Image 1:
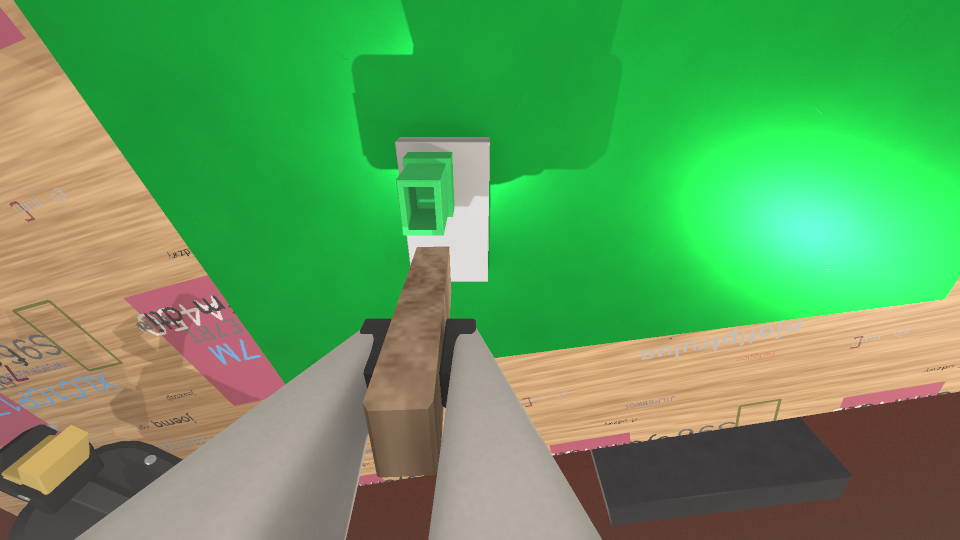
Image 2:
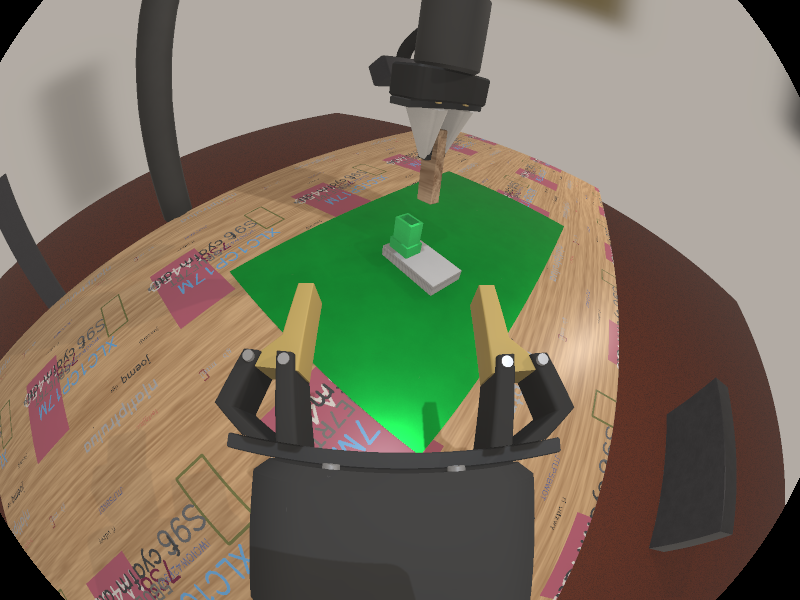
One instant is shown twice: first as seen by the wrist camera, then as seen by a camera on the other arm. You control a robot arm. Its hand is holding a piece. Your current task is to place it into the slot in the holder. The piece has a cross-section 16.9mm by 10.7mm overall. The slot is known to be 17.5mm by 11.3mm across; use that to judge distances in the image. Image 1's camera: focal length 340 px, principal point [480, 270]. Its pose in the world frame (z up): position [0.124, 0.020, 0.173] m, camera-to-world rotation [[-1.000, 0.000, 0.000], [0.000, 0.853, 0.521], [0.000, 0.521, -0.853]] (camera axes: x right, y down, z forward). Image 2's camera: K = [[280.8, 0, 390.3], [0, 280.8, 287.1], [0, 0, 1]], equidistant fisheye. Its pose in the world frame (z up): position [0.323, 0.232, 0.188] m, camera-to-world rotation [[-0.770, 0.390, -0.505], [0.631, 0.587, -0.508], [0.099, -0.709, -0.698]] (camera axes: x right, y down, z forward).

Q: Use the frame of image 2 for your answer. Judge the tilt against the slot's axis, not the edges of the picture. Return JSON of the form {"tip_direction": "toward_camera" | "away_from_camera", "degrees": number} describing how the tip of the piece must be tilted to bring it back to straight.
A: {"tip_direction": "away_from_camera", "degrees": 6.5}
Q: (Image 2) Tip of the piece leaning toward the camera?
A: Yes
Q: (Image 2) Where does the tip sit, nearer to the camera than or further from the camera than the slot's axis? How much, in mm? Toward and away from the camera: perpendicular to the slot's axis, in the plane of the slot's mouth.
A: 2.3 mm nearer
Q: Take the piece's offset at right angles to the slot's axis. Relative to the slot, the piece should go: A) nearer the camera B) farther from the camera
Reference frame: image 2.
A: B
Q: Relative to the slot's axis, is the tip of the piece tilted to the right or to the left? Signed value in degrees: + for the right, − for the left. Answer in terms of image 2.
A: +3.4
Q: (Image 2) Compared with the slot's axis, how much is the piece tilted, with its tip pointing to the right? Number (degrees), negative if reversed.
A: +3.4
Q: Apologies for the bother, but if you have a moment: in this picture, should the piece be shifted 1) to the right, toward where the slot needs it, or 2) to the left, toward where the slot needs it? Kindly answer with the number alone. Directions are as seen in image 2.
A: 2
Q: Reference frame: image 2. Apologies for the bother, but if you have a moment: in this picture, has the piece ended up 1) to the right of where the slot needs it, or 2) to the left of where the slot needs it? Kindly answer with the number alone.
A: 1
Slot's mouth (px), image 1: [420, 209]
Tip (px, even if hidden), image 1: [434, 269]
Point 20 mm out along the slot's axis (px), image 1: [411, 231]
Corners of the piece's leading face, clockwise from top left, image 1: [419, 248], [447, 247], [448, 288], [423, 289]
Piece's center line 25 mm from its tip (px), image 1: [427, 306]
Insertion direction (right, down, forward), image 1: [0.00, -0.52, 0.85]
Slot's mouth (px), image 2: [409, 219]
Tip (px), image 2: [427, 201]
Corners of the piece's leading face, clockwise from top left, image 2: [418, 199], [425, 197], [436, 203], [430, 204]
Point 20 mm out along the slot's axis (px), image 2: [412, 201]
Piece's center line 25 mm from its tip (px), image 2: [430, 175]
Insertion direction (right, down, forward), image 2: [-0.10, 0.71, 0.70]
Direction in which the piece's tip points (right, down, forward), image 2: [-0.06, 0.79, 0.61]
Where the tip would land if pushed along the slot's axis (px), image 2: [423, 223]
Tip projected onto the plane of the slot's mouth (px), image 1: [441, 237]
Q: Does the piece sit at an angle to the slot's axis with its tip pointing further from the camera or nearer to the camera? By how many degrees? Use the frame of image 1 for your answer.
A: 7.3 deg further
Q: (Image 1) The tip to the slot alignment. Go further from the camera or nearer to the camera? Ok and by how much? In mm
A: 8.8 mm nearer
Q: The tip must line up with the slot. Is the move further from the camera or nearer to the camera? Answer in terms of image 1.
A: Nearer
